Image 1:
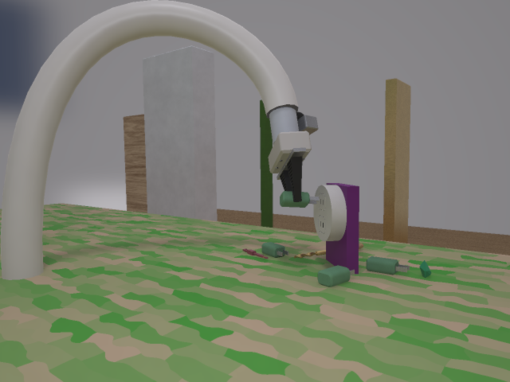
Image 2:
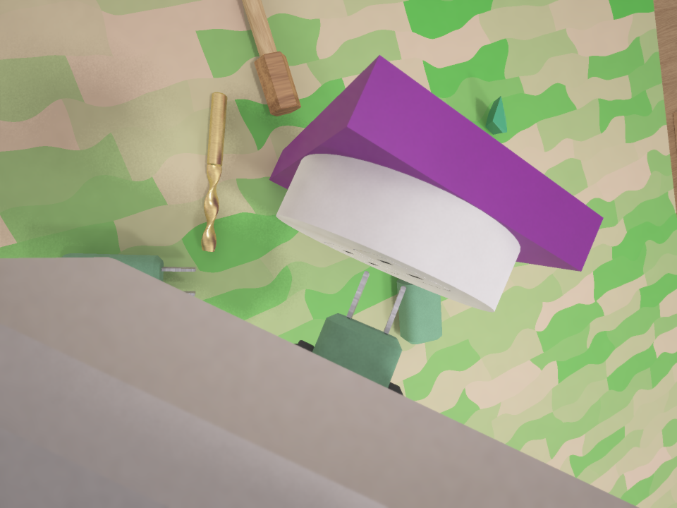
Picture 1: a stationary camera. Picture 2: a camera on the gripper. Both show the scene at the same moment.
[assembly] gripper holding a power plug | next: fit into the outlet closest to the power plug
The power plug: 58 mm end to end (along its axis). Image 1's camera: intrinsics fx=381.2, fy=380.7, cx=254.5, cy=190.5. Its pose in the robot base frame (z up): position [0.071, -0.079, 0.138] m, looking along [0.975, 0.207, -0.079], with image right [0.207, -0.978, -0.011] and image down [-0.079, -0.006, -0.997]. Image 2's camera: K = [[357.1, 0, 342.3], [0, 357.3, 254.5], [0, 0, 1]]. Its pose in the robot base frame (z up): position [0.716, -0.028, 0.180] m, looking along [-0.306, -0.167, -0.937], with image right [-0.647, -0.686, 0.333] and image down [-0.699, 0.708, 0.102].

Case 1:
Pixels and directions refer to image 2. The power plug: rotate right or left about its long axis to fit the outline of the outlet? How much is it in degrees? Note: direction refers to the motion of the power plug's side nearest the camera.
29 deg right

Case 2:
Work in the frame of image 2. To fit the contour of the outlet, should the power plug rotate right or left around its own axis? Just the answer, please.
right

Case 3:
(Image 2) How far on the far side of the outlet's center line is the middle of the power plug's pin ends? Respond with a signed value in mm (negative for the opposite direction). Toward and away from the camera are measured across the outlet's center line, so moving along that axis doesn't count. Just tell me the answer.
-3.9

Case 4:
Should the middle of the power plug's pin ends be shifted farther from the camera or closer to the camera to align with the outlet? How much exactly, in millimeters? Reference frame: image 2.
3.9 mm farther

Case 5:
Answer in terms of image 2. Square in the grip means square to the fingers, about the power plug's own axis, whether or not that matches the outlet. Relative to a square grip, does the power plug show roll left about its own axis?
yes

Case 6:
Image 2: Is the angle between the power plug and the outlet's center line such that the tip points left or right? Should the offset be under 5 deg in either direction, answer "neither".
neither

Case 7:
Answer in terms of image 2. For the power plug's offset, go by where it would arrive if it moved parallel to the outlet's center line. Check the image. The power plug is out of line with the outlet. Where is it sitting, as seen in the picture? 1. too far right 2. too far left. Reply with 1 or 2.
2

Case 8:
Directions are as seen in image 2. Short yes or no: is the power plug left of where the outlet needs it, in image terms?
Yes

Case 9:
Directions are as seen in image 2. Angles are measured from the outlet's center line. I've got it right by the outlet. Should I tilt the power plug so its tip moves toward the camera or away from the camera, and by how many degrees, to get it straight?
Tip toward the camera, 3°

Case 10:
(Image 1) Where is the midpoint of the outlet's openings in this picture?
(321, 201)

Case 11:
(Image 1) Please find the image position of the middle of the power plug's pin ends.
(317, 200)

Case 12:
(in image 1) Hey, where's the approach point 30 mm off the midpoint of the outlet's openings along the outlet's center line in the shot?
(303, 202)

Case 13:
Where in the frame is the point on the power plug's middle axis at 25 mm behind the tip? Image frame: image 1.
(302, 199)

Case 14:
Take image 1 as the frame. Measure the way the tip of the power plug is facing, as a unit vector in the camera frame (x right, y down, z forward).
[0.99, 0.04, 0.17]

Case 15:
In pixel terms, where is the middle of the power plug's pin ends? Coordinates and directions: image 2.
(385, 279)

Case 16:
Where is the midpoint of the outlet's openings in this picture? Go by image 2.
(400, 269)

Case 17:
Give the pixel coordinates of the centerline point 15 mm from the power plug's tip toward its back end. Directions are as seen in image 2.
(368, 322)

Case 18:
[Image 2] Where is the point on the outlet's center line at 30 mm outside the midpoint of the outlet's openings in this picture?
(364, 351)

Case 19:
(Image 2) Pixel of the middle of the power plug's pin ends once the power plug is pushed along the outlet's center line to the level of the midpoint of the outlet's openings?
(391, 265)

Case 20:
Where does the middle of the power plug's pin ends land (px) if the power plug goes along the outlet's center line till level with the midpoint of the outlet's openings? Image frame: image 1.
(320, 200)

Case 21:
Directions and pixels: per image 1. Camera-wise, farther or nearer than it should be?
Farther
